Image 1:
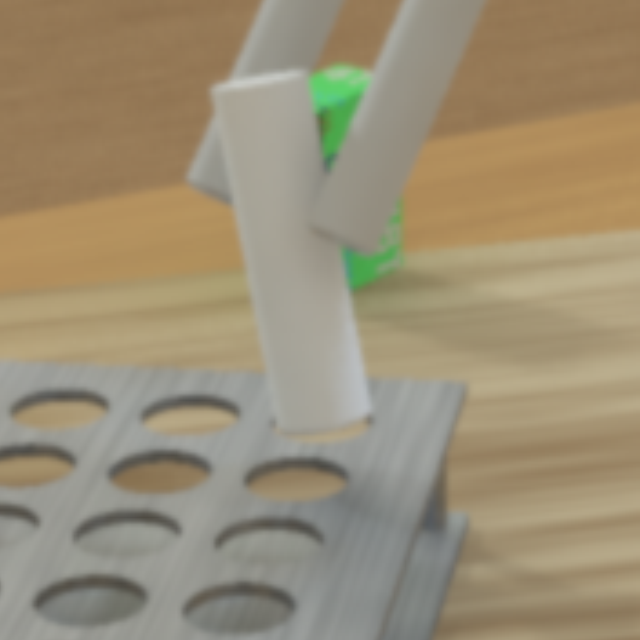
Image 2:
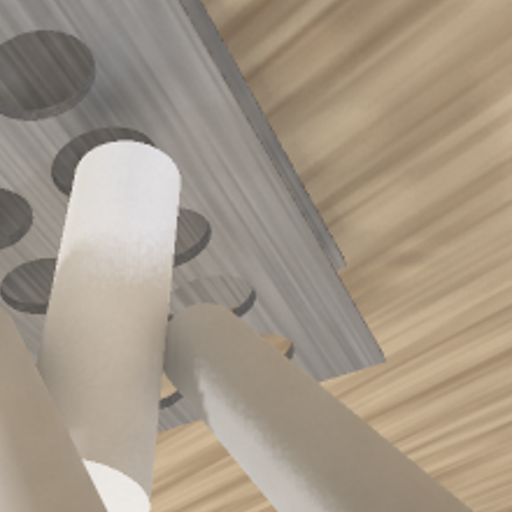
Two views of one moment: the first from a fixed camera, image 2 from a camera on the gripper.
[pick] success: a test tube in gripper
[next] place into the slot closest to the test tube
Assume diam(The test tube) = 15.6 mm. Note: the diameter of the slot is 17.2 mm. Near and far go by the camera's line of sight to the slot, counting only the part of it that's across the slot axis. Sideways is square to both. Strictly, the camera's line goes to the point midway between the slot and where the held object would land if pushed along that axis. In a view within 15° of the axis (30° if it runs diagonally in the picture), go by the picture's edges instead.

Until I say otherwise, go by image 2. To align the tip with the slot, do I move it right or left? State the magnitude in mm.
Left, 3 mm

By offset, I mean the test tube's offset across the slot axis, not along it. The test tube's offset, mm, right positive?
3 mm

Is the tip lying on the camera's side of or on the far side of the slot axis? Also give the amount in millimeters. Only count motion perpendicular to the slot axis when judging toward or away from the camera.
Camera's side, 5 mm

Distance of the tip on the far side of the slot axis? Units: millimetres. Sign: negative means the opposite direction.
-5

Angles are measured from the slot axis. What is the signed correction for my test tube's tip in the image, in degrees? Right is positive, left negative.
-14°

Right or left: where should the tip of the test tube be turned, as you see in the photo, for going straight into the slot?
left

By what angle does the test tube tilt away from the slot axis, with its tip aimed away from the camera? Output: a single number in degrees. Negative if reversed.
8

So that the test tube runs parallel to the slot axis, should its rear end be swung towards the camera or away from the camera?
Away
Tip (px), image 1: (325, 424)
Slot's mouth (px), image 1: (296, 478)
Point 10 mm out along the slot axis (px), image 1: (294, 422)
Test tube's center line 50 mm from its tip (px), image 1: (266, 120)
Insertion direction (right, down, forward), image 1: [0.00, 0.89, 0.45]
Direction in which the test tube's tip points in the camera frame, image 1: [0.17, 0.96, 0.23]
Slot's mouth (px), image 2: (104, 166)
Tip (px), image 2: (127, 176)
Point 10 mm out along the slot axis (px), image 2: (114, 211)
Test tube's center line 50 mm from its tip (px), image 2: (86, 450)
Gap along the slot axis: 8 mm
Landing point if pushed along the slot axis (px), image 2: (118, 140)
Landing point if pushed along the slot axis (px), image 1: (326, 469)
